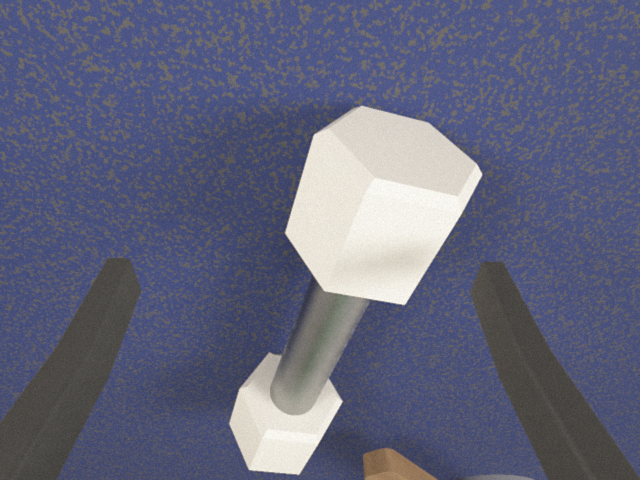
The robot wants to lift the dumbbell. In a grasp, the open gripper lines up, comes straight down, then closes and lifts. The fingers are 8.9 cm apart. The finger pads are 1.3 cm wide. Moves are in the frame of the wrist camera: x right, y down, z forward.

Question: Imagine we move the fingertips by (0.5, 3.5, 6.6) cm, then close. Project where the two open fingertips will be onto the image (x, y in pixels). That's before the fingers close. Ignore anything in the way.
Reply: (214, 347) and (431, 348)

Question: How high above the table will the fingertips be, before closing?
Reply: 3.1 cm

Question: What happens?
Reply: It slips out of the fingers as they lift.

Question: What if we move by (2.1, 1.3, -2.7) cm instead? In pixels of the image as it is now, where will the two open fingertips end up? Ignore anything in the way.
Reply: (186, 353) and (622, 355)

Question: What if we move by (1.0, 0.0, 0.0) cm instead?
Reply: (173, 275) and (511, 278)

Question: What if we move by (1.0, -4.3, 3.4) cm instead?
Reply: (207, 140) and (470, 145)

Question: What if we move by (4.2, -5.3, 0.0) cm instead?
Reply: (297, 73) and (633, 80)
